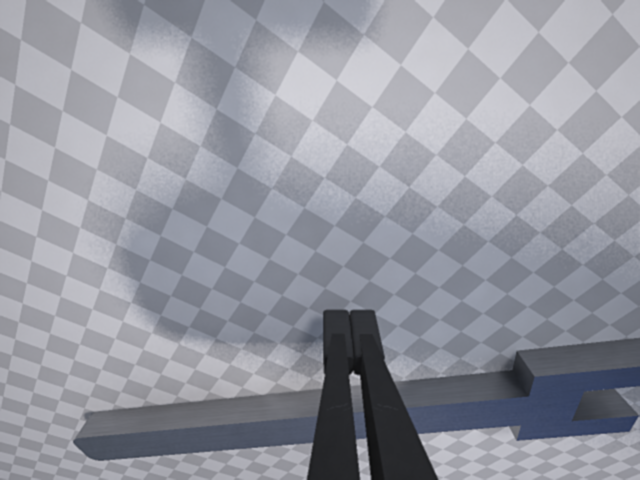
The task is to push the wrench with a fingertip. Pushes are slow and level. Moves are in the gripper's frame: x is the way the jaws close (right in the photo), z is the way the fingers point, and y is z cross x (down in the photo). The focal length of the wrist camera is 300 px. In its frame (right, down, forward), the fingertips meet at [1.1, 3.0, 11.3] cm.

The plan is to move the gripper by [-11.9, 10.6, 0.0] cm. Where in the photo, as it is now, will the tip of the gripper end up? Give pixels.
[123, 460]

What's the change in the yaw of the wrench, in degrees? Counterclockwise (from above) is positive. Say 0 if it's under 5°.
11
